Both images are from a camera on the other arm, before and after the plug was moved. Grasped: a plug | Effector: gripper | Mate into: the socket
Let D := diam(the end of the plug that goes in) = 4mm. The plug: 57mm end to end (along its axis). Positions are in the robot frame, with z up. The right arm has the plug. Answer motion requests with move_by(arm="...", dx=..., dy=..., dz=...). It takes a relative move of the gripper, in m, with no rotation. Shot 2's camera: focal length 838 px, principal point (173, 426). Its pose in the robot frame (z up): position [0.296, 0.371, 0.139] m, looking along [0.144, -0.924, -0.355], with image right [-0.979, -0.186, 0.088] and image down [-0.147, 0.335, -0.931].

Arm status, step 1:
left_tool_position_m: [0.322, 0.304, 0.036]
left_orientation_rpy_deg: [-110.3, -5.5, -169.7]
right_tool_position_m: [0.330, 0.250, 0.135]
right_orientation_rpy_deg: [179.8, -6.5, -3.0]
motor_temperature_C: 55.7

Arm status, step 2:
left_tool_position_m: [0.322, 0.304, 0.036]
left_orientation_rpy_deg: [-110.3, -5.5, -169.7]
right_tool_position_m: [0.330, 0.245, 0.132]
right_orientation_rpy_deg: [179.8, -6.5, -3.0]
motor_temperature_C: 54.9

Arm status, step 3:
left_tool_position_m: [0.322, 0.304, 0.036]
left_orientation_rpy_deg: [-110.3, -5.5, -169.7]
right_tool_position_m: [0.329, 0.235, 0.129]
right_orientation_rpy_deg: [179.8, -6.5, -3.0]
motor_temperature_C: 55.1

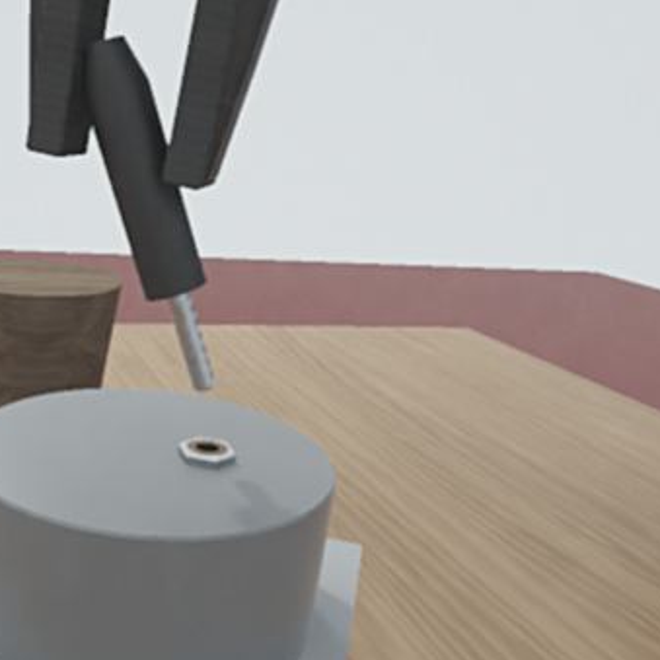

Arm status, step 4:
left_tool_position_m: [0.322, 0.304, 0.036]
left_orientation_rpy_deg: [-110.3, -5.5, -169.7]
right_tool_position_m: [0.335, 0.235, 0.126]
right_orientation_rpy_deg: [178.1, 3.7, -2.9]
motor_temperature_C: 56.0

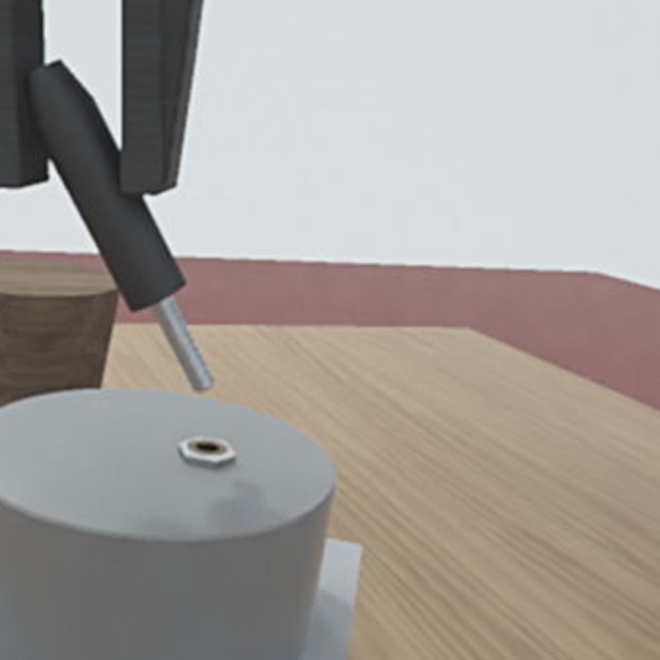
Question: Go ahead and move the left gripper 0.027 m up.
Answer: move_by(arm="left", dx=0.000, dy=0.000, dz=0.027)
